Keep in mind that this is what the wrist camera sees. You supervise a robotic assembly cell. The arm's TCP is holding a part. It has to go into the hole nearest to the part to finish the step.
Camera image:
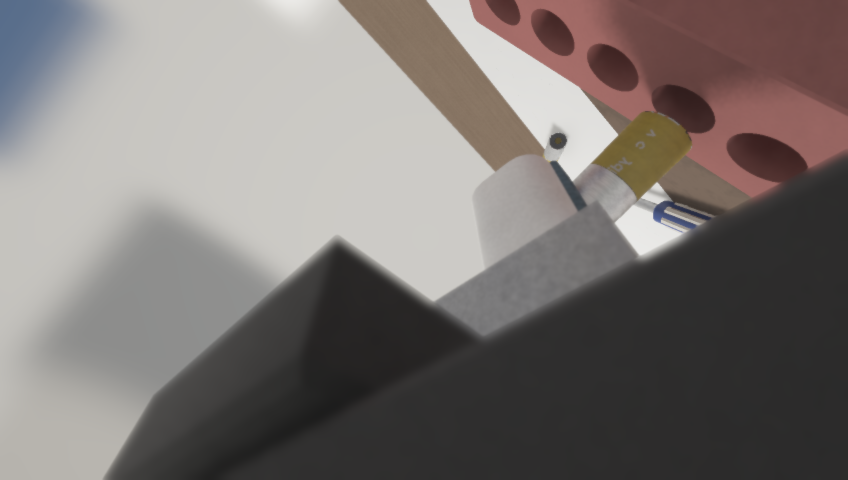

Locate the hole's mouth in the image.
(681, 109)

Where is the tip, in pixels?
(664, 131)

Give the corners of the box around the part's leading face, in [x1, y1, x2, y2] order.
[638, 109, 693, 151]

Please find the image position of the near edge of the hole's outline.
(696, 94)

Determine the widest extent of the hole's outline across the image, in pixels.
70

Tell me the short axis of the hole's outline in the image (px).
39

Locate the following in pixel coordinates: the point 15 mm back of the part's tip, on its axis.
(617, 177)

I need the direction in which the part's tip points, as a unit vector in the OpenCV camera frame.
[0.68, -0.72, -0.14]

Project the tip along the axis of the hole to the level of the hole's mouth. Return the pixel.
(682, 113)

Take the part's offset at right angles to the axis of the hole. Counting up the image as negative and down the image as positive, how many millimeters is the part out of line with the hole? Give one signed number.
+0.8 mm

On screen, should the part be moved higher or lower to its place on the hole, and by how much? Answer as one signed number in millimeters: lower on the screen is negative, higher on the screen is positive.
+0.8 mm

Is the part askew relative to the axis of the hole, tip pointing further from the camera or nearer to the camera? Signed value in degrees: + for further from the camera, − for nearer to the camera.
-1.3
